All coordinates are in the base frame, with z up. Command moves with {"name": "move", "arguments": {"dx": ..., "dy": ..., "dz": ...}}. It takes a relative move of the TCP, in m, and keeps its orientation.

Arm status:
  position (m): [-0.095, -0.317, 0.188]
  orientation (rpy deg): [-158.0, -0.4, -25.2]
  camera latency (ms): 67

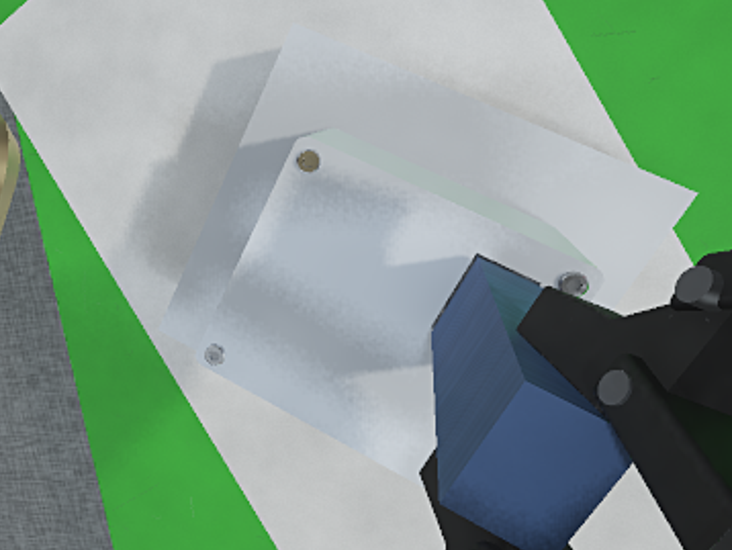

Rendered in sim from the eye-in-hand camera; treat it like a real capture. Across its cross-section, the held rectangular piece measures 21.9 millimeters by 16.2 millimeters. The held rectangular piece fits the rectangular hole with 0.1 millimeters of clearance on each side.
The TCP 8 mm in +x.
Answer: {"name": "move", "arguments": {"dx": 0.008, "dy": 0.000, "dz": 0.000}}
